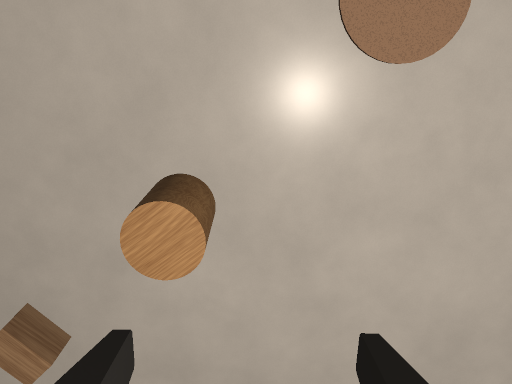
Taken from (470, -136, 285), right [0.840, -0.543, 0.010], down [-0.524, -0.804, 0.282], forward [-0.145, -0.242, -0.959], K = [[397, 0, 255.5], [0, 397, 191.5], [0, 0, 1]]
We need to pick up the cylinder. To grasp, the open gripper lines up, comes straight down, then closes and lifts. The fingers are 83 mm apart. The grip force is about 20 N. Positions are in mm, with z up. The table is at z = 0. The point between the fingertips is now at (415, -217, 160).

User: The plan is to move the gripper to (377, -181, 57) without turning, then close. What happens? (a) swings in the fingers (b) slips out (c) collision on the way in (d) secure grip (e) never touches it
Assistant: d

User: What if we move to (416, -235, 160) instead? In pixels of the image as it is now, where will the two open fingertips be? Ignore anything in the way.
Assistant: (164, 381) and (381, 383)

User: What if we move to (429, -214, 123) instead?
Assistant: (178, 274) and (361, 278)
